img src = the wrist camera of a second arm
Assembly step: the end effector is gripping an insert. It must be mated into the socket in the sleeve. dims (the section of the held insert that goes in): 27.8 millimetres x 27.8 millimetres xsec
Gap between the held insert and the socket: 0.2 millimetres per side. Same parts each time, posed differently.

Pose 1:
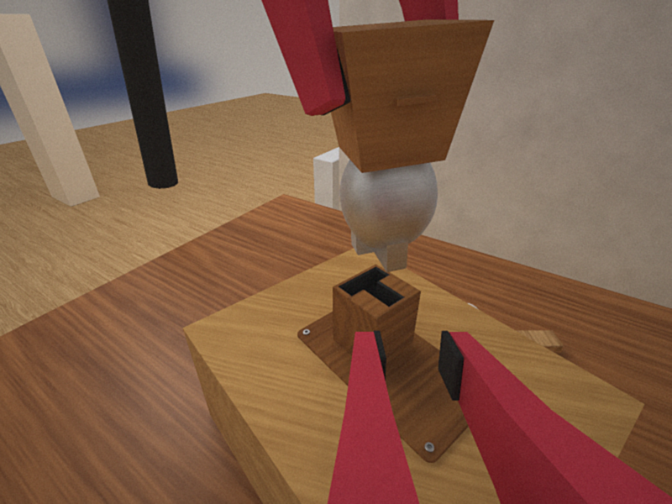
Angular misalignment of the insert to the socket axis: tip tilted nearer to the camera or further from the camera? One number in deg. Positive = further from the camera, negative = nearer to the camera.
+2
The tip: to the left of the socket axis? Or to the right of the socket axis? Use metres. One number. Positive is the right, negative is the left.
+0.004
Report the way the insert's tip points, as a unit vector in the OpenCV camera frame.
[0.06, 0.83, 0.56]

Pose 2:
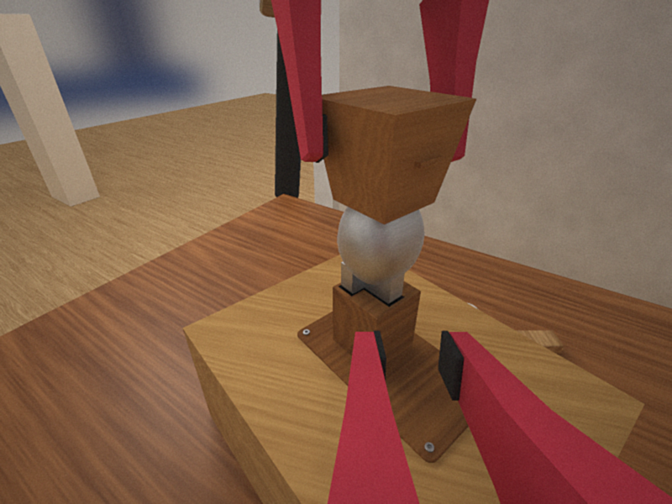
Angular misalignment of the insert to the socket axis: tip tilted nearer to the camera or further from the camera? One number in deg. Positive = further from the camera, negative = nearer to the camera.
0
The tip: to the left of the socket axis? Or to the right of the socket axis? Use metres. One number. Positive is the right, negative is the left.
0.000
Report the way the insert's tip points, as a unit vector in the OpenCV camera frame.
[0.00, 0.84, 0.54]

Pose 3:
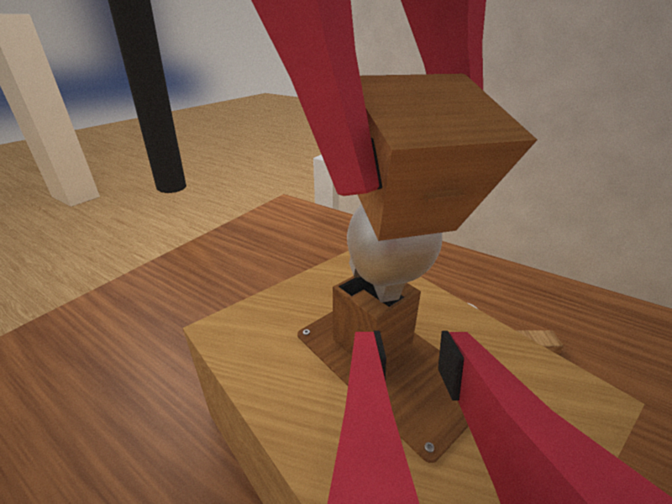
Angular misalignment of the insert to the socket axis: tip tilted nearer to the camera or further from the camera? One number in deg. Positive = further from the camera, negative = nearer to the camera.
+15
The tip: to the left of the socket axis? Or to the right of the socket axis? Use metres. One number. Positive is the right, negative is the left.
+0.002
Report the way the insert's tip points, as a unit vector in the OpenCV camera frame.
[-0.09, 0.66, 0.75]

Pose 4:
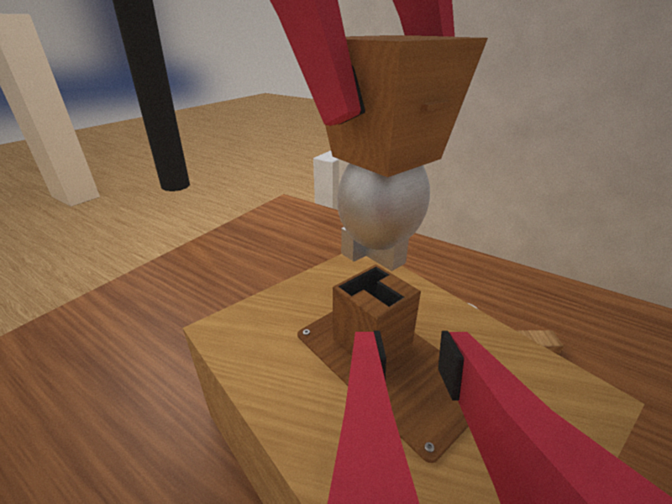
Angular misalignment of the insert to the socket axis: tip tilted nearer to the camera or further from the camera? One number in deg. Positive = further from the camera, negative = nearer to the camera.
0
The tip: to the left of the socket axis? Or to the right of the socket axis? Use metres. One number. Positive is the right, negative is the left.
0.000
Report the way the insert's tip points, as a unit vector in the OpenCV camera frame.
[0.00, 0.84, 0.54]
